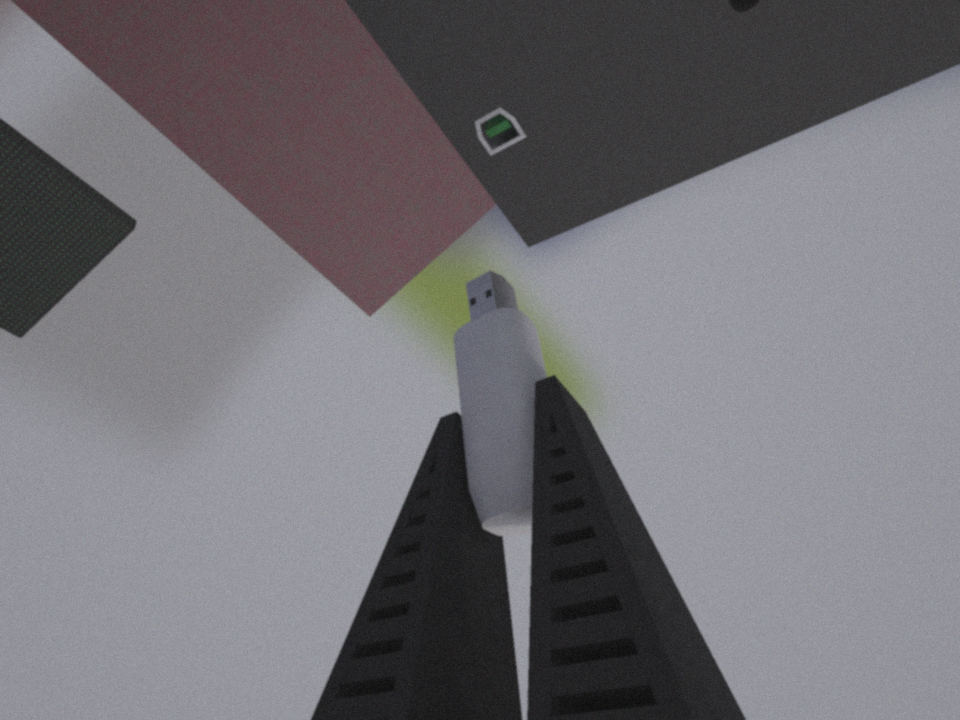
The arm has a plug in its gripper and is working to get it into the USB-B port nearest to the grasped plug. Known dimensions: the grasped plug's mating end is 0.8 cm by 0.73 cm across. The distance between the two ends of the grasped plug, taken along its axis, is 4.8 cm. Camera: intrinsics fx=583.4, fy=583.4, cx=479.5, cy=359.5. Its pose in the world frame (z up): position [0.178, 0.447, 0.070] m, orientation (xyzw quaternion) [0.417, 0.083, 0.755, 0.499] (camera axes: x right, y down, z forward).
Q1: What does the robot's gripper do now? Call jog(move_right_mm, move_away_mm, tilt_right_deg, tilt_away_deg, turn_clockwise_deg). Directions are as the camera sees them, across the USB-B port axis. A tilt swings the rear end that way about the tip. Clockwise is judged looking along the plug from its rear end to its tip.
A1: jog(-1.3, 0.3, -11, 0, -1)

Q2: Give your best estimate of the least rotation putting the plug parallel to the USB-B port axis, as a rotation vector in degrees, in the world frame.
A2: [2, -6, 9]

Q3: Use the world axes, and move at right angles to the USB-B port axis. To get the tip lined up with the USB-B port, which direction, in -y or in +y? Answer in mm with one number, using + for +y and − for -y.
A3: -1.1

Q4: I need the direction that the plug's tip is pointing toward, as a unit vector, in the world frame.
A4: [0.99, 0.13, -0.11]
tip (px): [487, 286]
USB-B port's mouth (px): [498, 130]
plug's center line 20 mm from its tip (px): [500, 367]
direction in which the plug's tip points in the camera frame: [-0.11, -0.80, 0.59]
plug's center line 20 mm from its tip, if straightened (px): [479, 366]
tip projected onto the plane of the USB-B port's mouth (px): [503, 130]
